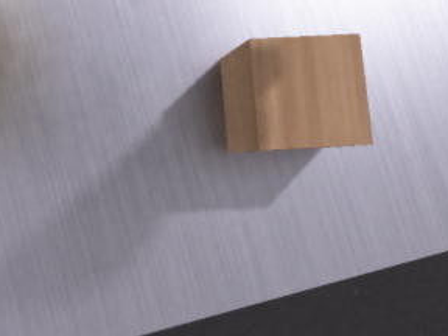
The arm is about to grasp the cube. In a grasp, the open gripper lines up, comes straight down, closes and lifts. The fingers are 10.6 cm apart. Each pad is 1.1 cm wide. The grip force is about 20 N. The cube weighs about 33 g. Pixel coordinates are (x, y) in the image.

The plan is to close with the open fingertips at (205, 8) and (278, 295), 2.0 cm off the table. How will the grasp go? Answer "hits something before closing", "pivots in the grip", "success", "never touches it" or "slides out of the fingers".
slides out of the fingers
